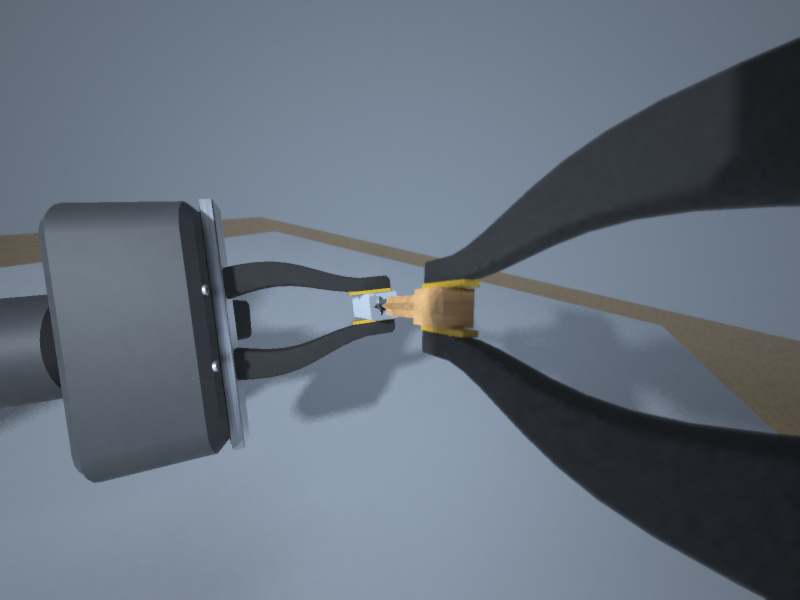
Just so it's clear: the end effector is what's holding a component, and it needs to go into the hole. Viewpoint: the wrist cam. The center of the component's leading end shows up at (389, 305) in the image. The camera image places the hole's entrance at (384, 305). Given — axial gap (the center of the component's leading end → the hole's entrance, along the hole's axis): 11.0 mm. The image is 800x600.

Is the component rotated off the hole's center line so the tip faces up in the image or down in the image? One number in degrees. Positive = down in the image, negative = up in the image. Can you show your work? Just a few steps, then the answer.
Tip at (389, 305)
50 mm back along its center line: (432, 307)
If it were straight, that would be at (432, 307)
The difference has a component of 0.3 px up in the image
At about 2.92 px/mm, that's 0.3 / 2.92 = 0.1 mm
Its tail end leans asin(0.1 / 50) = 0° that way
So: 0
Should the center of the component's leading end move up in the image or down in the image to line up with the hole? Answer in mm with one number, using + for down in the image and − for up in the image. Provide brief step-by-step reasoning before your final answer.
Tip at (389, 305), hole at (384, 305)
Gap along the axis ≈ 11.0 mm
Pushed straight in, it lands at (383, 305)
Its miss has a component of 0.1 px down in the image
Scale that way ≈ 1.88 px/mm
Offset = 0.1 / 1.88 = 0.1 mm
So: -0.1
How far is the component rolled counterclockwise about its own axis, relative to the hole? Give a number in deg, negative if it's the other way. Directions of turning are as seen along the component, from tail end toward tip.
-9
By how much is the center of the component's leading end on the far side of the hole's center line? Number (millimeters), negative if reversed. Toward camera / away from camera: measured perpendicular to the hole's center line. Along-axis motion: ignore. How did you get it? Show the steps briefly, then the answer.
Tip at (389, 305), hole at (384, 305)
Gap along the axis ≈ 11.0 mm
Pushed straight in, it lands at (383, 305)
Its miss has a component of 0.4 px toward the camera
Scale that way ≈ 1.81 px/mm
Offset = 0.4 / 1.81 = 0.2 mm
So: -0.2
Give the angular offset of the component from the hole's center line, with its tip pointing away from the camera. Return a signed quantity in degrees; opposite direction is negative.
0
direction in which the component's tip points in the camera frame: [-0.33, 0.01, 0.95]
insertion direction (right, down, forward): [-0.33, 0.01, 0.95]
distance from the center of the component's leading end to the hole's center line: 0.2 mm
